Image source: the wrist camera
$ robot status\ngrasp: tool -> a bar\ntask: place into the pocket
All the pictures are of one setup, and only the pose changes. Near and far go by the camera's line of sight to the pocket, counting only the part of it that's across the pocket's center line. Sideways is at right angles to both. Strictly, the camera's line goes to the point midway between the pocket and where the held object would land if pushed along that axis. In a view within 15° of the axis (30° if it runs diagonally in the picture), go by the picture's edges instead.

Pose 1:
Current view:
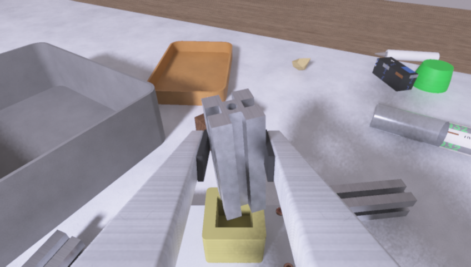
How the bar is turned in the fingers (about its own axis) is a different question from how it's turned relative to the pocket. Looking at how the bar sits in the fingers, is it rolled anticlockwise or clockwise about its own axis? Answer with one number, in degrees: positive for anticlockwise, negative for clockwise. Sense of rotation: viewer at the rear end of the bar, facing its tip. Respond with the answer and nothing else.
16.1
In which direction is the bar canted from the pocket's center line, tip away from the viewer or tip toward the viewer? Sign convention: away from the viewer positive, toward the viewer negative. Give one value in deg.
0.6
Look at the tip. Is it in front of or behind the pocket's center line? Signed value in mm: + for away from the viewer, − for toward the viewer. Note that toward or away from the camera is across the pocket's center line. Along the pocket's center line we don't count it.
-2.9
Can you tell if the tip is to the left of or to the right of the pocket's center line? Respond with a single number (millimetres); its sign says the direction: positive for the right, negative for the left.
3.5
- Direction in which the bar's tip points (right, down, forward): [0.07, 0.76, 0.65]

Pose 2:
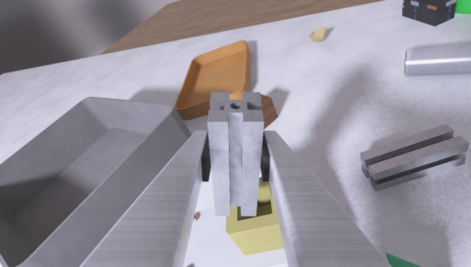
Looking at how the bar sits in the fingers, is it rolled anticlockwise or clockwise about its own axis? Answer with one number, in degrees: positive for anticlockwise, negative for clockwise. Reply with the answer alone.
0.0
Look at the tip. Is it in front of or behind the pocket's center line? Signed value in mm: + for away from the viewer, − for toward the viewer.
-6.1
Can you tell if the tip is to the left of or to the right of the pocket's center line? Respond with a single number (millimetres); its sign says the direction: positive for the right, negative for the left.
-7.6
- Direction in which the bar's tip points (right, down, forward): [0.00, 0.77, 0.64]

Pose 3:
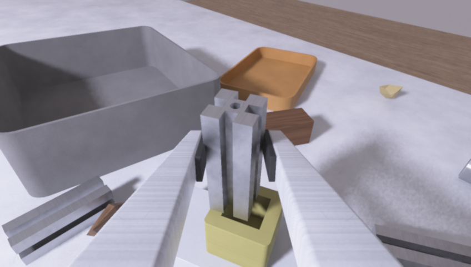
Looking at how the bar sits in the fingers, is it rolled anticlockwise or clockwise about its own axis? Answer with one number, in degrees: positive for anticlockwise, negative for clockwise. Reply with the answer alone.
-20.6
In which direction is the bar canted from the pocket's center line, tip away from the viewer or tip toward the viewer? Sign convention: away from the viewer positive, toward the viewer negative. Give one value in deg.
3.7
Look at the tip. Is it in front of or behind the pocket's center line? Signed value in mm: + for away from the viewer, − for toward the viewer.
2.2
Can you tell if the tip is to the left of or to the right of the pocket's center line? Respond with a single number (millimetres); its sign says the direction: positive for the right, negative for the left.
-6.1
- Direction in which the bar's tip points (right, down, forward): [0.00, 0.77, 0.64]

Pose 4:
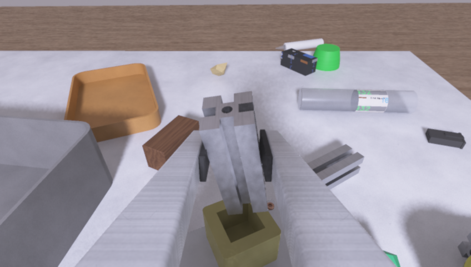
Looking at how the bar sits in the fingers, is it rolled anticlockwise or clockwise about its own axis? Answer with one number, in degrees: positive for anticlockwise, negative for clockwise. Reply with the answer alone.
0.5
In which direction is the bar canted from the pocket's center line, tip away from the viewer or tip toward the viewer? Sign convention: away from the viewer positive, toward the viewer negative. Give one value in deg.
5.8
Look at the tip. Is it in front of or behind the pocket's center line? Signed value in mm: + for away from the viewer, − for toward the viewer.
3.2
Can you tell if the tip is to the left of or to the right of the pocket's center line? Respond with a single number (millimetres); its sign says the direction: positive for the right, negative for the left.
3.7
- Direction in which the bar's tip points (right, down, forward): [0.16, 0.72, 0.68]

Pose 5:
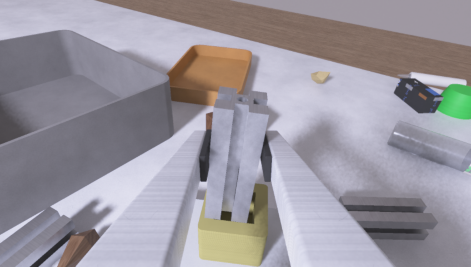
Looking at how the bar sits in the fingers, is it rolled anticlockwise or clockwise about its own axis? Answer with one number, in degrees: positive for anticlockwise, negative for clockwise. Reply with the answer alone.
-3.7
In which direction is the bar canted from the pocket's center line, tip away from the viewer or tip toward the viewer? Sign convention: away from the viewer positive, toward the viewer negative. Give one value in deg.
-4.1
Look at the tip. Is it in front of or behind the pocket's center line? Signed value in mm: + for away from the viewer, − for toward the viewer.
-3.3
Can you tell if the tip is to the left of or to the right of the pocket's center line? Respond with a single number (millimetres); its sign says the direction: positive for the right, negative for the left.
-4.2
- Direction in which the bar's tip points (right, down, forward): [-0.12, 0.84, 0.53]

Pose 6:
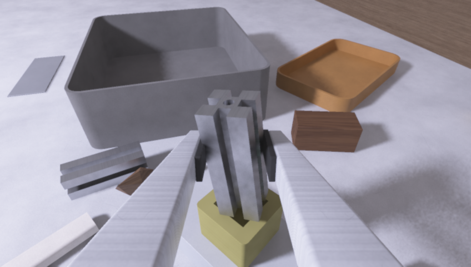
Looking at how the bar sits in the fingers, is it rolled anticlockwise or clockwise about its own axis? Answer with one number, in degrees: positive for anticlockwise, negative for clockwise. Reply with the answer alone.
-18.1
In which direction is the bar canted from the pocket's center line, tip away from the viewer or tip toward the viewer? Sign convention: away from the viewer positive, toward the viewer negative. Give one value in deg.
-4.0
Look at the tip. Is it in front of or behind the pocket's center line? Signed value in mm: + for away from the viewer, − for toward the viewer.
-1.7
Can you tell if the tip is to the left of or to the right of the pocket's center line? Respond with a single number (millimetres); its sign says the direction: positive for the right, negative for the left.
2.0
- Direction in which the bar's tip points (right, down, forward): [0.13, 0.81, 0.58]

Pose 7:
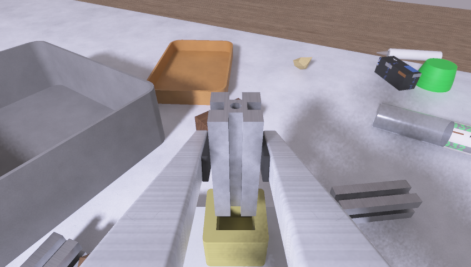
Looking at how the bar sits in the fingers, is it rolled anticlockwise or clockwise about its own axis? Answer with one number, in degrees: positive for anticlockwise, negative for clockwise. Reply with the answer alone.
0.0
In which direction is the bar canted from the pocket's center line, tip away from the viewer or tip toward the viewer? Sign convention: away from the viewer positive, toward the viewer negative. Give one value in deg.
0.0
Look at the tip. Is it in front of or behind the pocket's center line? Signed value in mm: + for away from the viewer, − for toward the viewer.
0.0
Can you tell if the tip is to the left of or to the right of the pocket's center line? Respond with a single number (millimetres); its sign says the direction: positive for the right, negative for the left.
0.0
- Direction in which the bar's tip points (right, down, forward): [0.00, 0.77, 0.64]

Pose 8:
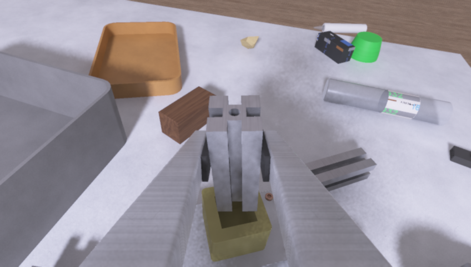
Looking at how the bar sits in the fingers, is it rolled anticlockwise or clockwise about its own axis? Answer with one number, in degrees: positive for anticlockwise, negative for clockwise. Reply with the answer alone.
-0.2
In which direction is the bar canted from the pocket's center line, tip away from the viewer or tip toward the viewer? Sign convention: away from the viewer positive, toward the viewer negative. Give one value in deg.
1.9
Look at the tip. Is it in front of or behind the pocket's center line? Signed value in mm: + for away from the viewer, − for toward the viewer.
0.0
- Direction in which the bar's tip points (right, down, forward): [0.02, 0.69, 0.72]
